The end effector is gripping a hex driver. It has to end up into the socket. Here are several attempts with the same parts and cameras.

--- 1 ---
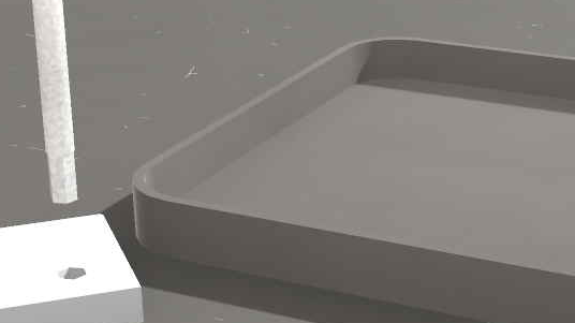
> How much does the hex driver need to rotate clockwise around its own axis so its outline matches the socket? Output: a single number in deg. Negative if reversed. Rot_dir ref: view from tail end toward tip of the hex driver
0
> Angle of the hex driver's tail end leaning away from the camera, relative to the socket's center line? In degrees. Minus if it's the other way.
0
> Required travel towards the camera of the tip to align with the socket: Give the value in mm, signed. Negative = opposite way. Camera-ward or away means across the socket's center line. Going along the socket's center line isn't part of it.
0
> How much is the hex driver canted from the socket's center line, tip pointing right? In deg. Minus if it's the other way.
-1

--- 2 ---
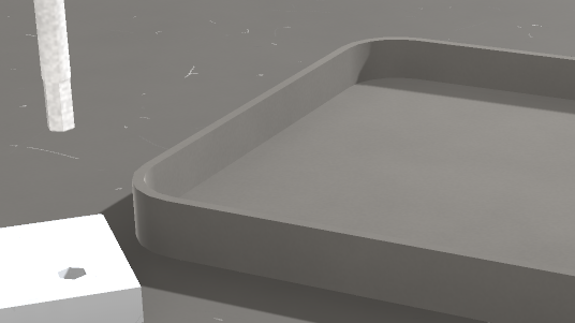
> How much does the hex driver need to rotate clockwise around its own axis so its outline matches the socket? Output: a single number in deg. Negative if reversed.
0
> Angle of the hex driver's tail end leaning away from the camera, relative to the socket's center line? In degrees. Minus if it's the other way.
0
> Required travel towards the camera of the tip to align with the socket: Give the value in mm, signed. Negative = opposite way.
2
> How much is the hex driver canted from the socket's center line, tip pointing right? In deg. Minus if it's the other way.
0

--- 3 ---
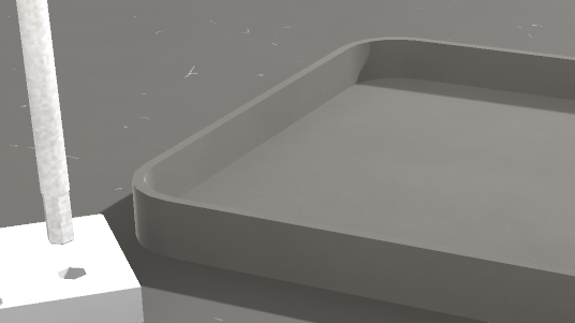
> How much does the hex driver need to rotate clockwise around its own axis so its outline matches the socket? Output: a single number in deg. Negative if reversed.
0
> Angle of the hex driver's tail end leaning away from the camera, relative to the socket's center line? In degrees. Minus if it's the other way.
2
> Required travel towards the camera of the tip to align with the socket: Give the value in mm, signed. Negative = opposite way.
-6
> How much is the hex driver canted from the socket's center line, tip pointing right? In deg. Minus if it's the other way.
1

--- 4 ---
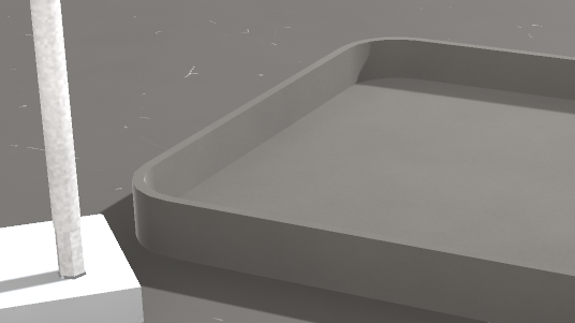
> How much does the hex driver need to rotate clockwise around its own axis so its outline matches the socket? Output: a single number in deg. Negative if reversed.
0
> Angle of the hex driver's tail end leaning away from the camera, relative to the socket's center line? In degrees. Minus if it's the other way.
0
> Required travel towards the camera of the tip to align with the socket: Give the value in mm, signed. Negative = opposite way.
0
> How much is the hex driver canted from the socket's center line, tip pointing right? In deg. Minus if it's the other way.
0

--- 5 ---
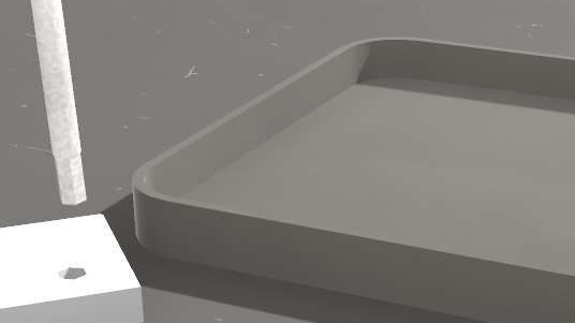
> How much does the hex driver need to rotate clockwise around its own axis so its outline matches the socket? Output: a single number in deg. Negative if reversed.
0
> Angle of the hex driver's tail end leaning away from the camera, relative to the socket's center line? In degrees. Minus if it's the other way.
0
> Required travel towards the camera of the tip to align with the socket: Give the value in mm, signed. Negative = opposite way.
0
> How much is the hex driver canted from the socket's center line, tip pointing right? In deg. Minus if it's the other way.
2

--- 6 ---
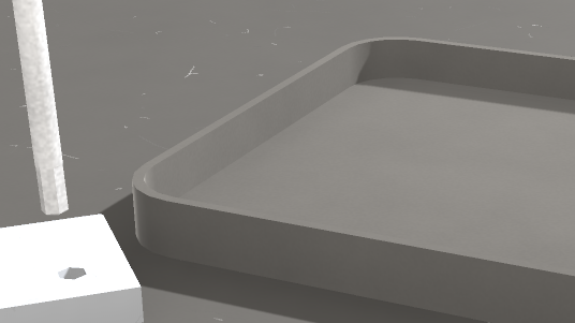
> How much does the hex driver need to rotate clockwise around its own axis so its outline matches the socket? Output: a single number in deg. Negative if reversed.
10
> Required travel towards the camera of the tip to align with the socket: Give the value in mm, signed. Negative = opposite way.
8
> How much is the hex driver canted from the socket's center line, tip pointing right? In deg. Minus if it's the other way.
2

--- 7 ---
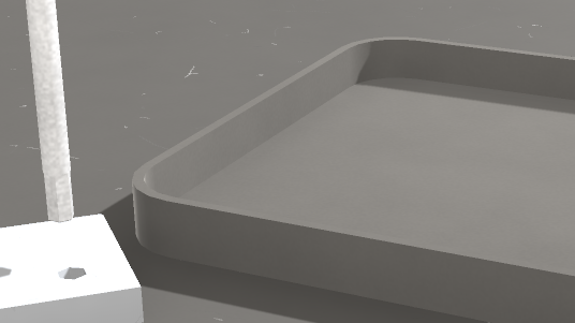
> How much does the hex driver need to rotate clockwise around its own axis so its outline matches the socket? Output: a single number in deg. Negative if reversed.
-17
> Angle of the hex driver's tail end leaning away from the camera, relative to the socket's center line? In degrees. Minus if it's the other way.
0
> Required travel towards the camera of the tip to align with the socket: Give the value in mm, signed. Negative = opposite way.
7
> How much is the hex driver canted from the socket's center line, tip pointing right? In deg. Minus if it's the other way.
0

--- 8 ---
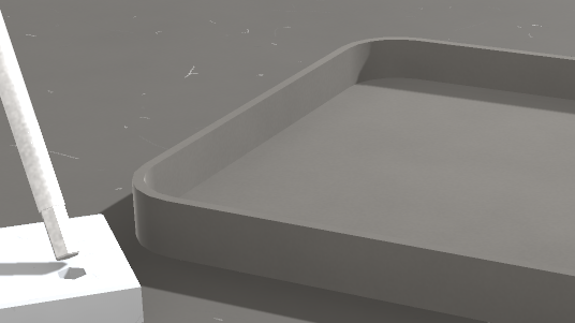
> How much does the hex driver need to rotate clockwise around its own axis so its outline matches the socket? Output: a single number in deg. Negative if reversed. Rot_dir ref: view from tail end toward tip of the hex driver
0
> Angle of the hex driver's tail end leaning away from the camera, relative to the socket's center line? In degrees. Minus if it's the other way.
33
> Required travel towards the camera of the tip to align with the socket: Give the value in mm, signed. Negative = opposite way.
4
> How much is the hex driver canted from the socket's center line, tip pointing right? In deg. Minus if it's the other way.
12
